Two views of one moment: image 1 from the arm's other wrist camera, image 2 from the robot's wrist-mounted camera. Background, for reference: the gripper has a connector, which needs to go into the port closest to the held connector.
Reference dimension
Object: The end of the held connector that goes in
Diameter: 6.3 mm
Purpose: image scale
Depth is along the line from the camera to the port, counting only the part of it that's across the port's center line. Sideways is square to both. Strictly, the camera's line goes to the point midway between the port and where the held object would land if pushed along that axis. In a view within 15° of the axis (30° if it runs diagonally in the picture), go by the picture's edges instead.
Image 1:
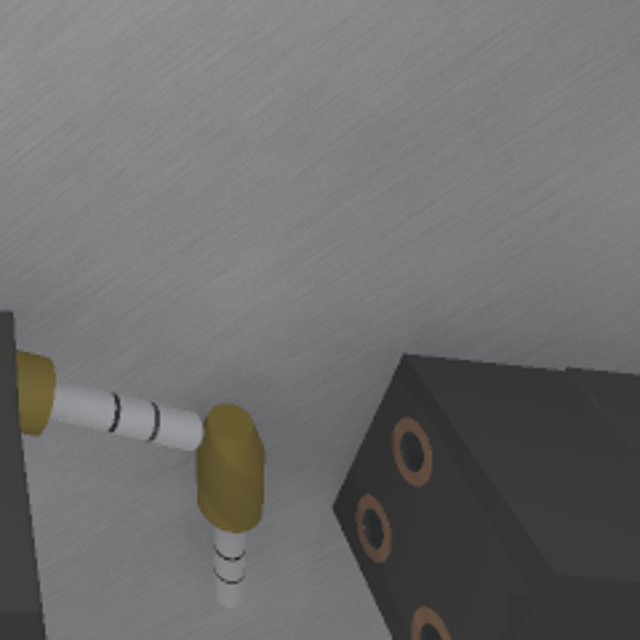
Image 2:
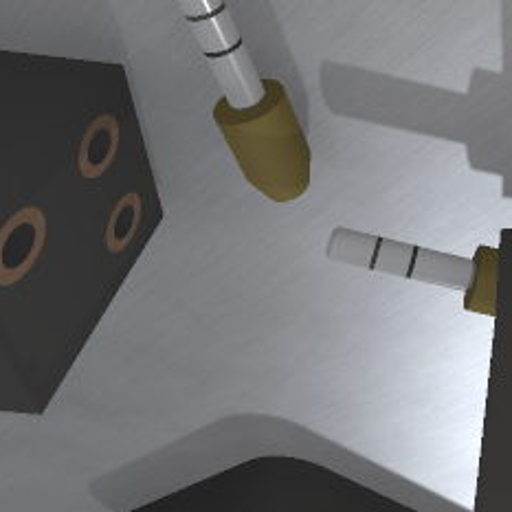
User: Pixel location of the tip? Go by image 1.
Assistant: (197, 432)

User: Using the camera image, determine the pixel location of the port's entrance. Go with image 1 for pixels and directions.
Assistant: (411, 451)

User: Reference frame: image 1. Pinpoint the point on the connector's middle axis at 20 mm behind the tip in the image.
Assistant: (94, 408)

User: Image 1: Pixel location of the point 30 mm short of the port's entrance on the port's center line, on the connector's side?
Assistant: (252, 435)

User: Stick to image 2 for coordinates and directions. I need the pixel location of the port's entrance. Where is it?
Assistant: (124, 221)

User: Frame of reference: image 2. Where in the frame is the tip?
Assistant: (329, 241)

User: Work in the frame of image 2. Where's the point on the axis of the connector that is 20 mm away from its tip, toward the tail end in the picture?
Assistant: (425, 265)

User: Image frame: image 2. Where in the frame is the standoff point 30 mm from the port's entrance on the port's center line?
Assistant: (278, 238)

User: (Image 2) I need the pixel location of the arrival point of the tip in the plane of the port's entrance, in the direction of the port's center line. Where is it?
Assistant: (123, 219)

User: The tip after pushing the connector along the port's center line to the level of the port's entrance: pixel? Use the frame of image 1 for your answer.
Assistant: (410, 453)

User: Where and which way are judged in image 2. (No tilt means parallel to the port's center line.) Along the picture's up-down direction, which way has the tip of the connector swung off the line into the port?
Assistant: Upward

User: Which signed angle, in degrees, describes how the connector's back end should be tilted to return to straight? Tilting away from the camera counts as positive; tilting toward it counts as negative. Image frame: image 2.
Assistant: -8°

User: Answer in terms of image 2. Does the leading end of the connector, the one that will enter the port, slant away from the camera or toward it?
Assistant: toward

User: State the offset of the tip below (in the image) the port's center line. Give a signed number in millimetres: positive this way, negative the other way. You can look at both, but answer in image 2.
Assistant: -0.4

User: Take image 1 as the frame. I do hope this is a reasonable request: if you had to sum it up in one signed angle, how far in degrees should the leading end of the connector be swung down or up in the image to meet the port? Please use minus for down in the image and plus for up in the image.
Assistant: +6°

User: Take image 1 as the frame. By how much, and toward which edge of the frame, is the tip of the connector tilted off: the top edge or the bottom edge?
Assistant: 6° toward the bottom edge
